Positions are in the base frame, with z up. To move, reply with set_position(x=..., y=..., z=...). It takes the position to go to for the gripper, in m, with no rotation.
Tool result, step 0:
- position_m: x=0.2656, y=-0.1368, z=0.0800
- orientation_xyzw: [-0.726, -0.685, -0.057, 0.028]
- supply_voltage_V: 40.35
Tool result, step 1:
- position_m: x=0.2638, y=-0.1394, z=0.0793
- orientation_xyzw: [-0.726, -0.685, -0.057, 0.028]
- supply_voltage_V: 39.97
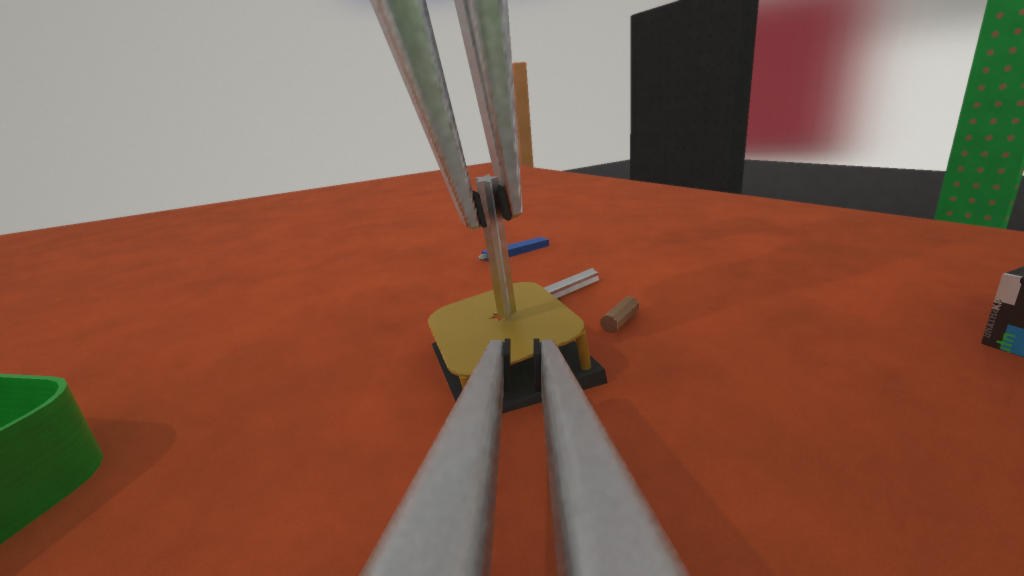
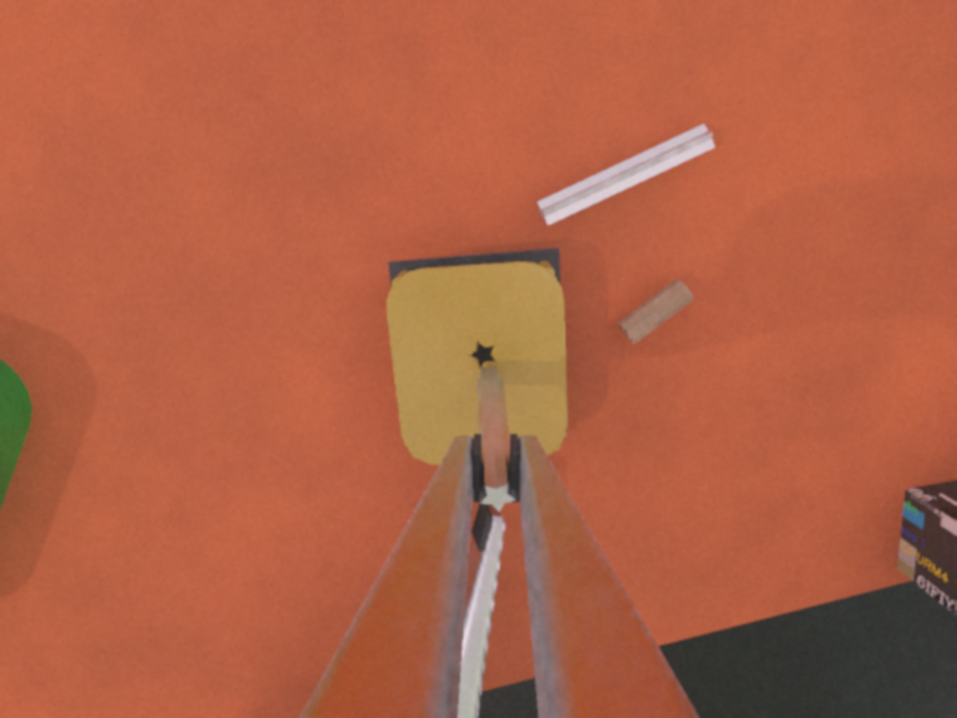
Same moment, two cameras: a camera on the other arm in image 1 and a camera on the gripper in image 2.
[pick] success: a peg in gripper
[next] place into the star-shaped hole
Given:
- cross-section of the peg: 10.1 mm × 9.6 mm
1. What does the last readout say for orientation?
[-0.726, -0.685, -0.057, 0.028]

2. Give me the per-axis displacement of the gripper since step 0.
x=-0.0018, y=-0.0026, z=-0.0007
